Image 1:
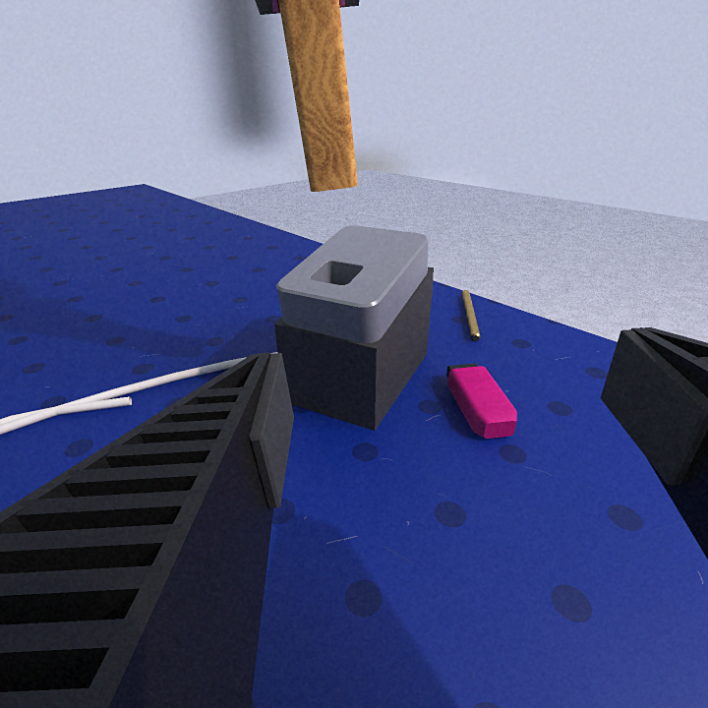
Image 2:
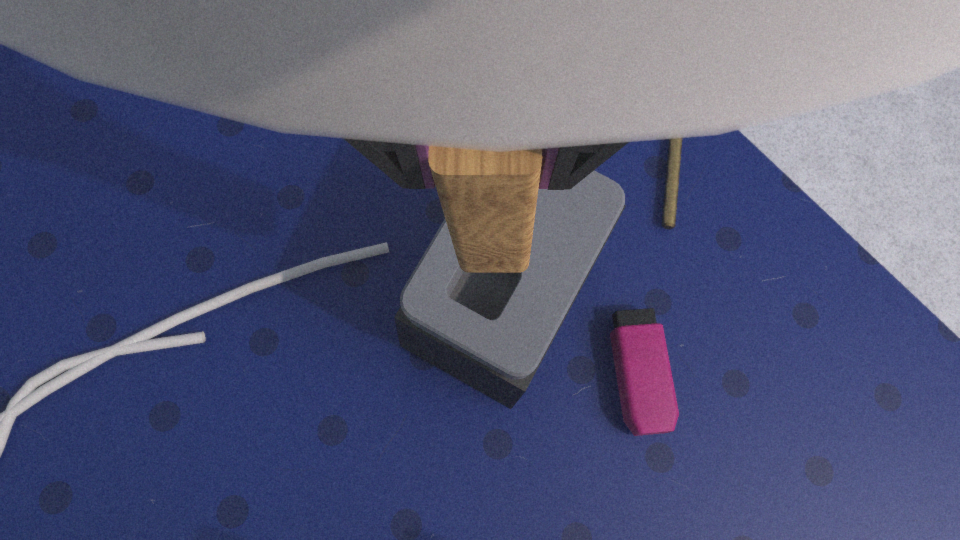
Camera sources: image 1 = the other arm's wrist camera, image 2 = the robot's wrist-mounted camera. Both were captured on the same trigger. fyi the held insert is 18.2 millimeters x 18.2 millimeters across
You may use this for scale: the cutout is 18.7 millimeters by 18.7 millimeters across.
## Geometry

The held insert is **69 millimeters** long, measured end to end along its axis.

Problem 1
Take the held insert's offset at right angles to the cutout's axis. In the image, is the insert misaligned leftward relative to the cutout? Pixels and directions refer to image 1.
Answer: No

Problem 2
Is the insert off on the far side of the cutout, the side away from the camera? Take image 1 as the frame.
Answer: Yes

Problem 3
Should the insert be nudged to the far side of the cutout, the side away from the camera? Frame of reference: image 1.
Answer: No

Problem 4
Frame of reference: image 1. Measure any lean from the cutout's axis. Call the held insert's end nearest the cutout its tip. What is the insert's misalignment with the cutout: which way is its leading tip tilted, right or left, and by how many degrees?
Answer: Right, 2 degrees

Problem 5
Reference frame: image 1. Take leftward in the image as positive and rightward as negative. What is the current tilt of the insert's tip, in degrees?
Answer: -2°

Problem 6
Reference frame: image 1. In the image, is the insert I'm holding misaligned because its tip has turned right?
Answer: Yes
